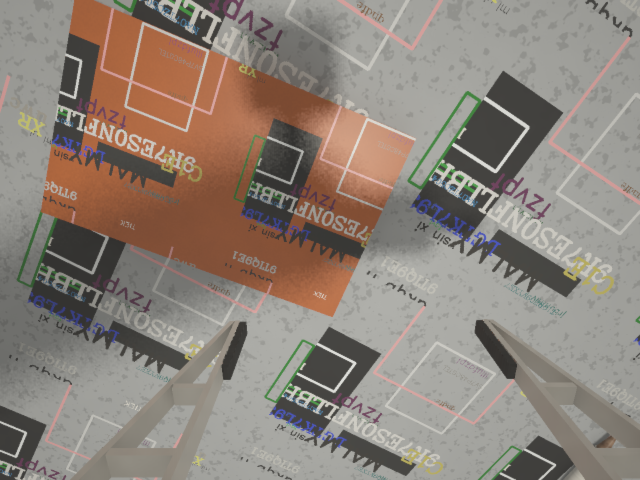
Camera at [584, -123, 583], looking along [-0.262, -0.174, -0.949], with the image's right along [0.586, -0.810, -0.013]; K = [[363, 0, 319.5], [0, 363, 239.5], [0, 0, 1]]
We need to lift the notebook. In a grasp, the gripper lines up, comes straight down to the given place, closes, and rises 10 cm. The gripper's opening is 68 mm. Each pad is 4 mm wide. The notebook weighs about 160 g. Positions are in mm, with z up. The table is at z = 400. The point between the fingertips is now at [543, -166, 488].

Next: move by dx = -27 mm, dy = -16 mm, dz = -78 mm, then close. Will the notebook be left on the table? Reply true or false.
true

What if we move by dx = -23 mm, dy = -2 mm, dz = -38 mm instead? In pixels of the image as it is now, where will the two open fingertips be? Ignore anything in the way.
[240, 318] and [402, 317]

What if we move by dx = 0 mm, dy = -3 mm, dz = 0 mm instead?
[257, 333] and [483, 331]

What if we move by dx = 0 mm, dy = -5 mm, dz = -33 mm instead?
[275, 287] and [450, 286]

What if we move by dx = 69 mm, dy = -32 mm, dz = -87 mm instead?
[413, 167] and [552, 165]
